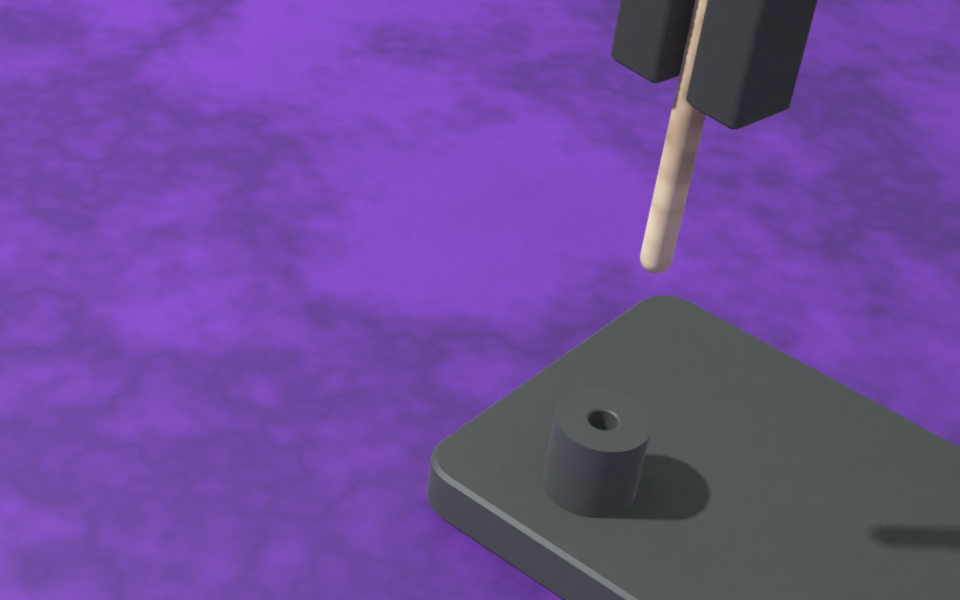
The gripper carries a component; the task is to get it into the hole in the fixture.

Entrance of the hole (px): (603, 419)
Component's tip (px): (653, 270)
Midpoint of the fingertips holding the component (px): (698, 83)
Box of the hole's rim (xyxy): [588, 409, 618, 429]
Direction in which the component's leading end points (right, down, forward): [-0.12, 0.80, 0.58]
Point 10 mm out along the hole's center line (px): (615, 365)
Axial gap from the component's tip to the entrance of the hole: 33 mm
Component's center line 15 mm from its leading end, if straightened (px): (675, 171)
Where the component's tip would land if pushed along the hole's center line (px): (611, 460)
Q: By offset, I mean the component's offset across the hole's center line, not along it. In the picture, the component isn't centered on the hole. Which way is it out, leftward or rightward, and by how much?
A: Rightward, 2 mm
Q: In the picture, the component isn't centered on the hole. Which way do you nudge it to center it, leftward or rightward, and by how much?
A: Leftward, 2 mm
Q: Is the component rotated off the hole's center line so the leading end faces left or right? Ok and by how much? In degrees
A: 0 degrees
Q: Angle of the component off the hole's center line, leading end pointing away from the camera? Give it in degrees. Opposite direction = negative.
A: 0
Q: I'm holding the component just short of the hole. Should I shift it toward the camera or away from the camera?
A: I should shift it away from the camera.
